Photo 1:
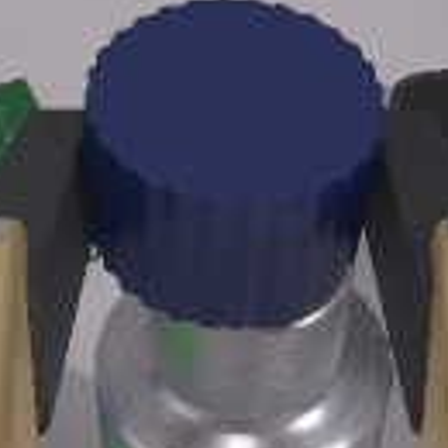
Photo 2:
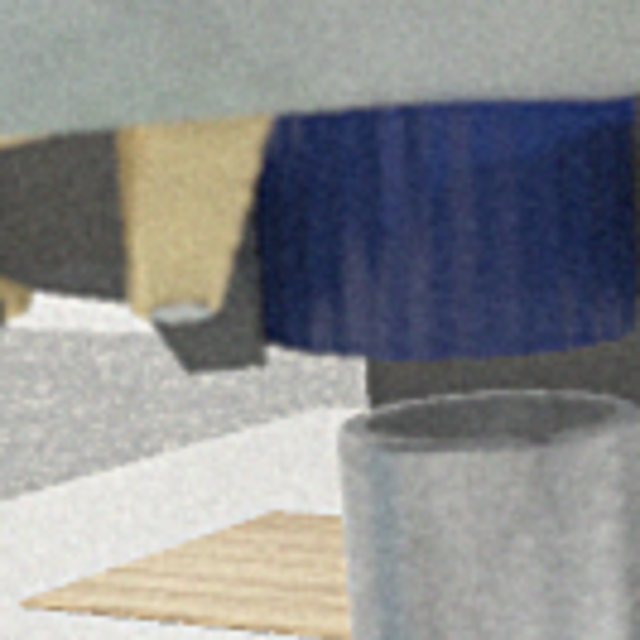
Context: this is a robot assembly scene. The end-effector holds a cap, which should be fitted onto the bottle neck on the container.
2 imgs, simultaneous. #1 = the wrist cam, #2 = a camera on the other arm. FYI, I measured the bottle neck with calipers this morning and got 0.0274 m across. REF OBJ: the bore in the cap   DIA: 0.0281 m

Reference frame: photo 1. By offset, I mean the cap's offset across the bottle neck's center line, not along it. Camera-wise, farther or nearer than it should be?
Nearer
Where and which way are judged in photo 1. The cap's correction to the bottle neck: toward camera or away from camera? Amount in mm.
Away from camera, 2.6 mm.
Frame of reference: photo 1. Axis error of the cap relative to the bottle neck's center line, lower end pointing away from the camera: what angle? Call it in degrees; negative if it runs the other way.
+0.1
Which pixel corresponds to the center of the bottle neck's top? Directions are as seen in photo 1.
(250, 245)
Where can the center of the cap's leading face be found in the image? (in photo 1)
(226, 217)
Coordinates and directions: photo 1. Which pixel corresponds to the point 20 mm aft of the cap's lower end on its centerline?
(235, 99)
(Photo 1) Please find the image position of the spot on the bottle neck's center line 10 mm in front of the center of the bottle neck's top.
(253, 193)
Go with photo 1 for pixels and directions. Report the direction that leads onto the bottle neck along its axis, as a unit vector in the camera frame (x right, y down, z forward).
[-0.02, 0.71, 0.70]
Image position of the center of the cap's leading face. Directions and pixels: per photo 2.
(448, 330)
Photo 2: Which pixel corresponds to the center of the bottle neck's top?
(490, 416)
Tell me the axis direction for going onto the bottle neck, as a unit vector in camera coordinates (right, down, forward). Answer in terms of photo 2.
[0.06, 0.98, 0.19]
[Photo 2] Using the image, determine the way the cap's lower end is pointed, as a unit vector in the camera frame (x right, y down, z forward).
[0.03, 0.98, 0.19]
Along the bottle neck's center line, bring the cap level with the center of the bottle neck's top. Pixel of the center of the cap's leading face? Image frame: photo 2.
(454, 424)
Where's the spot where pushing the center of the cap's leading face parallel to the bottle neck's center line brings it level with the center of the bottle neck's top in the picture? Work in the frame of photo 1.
(224, 259)
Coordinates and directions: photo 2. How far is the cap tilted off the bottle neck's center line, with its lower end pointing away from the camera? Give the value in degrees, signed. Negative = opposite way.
+0.1
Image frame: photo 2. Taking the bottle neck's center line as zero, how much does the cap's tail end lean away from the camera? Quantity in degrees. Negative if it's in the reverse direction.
-0.1
